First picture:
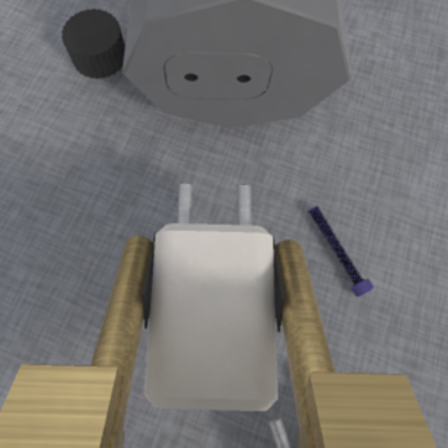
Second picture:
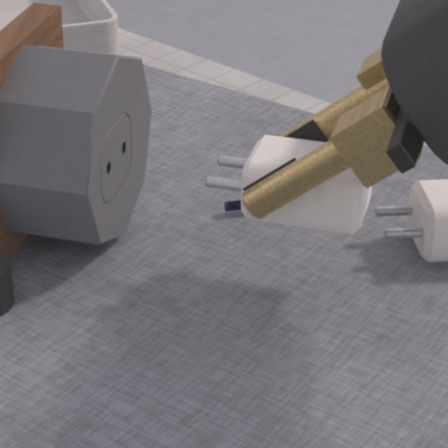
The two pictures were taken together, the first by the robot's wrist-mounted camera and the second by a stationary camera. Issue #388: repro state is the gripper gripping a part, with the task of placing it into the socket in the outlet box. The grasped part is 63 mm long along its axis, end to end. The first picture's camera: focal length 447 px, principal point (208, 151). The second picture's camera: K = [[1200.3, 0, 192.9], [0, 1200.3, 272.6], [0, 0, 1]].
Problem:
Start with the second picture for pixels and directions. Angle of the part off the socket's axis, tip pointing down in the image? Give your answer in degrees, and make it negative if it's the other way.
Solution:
0
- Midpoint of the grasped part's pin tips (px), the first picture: (214, 185)
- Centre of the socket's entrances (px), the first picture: (217, 78)
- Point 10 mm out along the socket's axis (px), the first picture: (216, 102)
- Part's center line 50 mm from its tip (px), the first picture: (211, 353)
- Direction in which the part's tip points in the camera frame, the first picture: [0.02, -0.92, 0.40]
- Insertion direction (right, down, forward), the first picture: [0.03, -0.92, 0.40]
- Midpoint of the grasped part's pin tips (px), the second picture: (212, 170)
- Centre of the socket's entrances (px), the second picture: (116, 157)
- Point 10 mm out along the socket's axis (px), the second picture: (139, 160)
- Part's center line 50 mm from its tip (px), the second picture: (335, 187)
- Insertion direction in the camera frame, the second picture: [-0.96, -0.15, 0.23]
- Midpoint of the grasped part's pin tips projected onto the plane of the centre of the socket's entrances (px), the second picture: (116, 157)
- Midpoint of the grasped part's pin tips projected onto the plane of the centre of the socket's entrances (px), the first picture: (217, 78)
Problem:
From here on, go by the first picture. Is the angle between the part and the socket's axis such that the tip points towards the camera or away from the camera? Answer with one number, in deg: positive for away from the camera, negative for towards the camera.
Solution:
0
